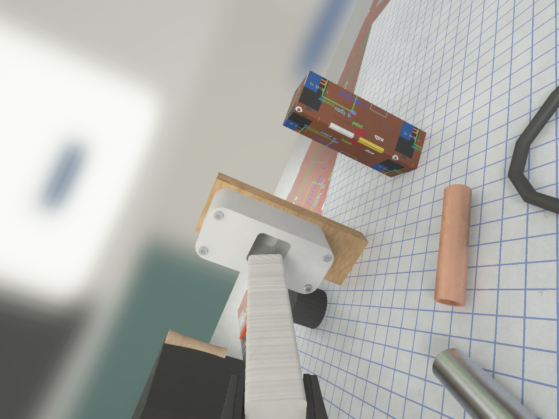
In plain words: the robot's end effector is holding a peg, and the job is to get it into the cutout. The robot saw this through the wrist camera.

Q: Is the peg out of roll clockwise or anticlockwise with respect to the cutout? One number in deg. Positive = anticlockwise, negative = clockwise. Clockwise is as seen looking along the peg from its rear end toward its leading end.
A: 25
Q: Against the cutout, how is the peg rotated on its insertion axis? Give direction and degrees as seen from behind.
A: Anticlockwise 25°
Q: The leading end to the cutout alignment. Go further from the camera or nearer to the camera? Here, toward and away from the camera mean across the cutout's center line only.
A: nearer
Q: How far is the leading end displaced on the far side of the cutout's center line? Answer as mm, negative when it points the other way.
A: 4.2
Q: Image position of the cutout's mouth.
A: (268,252)
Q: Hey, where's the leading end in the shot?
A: (265,269)
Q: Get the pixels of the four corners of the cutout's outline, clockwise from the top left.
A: (259,231), (292,244), (276,272), (244,260)
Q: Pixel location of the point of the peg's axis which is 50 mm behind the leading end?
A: (270,335)
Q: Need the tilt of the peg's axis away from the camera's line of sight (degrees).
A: 33°
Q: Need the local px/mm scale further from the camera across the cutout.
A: 1.5
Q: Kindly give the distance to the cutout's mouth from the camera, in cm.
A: 18.7 cm
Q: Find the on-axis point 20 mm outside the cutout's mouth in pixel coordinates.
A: (270,271)
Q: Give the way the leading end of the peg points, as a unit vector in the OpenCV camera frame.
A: [-0.06, -0.39, 0.92]
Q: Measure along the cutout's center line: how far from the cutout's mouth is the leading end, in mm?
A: 10.8 mm
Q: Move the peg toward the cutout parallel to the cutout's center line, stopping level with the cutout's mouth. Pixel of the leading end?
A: (264,259)
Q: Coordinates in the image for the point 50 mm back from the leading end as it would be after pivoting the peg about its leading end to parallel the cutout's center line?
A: (270,335)
